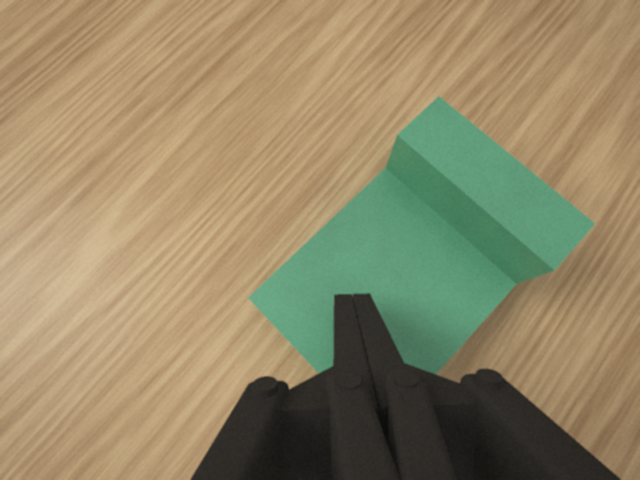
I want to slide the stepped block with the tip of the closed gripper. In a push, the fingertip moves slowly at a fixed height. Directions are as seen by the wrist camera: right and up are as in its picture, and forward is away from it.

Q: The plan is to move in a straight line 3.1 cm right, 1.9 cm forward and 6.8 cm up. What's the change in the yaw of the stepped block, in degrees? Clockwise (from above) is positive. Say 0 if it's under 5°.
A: 28
